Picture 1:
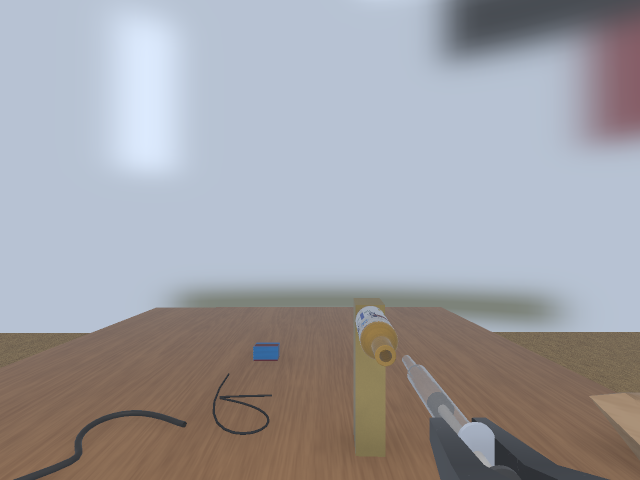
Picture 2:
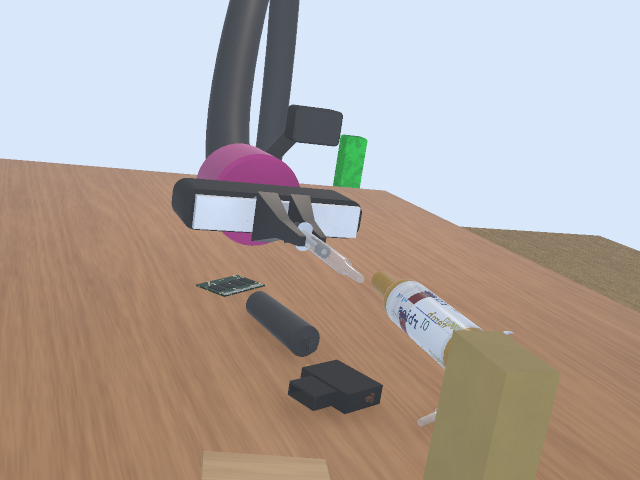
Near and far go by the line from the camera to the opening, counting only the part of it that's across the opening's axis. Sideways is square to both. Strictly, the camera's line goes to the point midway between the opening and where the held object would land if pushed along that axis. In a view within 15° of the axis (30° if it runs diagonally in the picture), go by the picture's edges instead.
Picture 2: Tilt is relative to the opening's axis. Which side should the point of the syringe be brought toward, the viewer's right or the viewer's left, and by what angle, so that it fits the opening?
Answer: The viewer's left, 2.8°
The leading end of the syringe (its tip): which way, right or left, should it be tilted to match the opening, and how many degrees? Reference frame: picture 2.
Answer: Left, 2.8°
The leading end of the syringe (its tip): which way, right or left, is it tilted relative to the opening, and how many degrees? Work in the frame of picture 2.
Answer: Right, 2.8°
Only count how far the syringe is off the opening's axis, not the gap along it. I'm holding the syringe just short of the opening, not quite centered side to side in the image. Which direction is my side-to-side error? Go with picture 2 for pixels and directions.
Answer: Leftward.
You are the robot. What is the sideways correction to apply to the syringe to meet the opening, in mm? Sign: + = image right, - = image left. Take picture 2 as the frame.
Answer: +10.2 mm
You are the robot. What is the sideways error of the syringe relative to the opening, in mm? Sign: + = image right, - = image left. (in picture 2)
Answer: -10.2 mm
